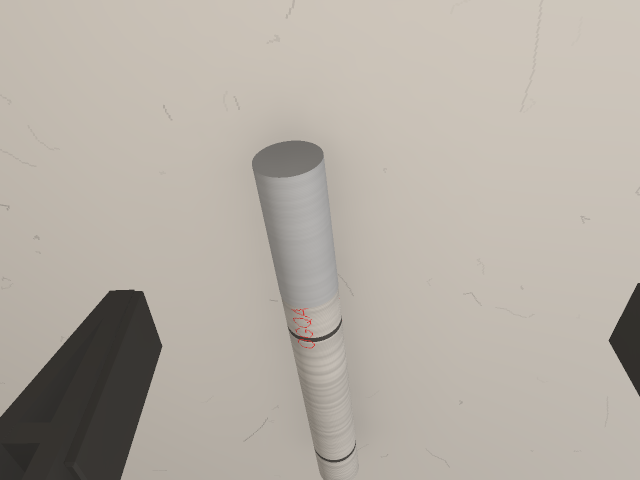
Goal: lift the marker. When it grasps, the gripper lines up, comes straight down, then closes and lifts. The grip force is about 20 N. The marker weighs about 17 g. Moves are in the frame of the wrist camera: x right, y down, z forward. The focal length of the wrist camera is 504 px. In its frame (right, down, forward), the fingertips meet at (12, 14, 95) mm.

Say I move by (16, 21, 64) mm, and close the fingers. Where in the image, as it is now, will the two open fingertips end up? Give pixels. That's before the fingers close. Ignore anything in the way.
(270, 352) and (550, 349)

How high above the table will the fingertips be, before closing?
5 mm

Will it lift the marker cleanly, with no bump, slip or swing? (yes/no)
yes
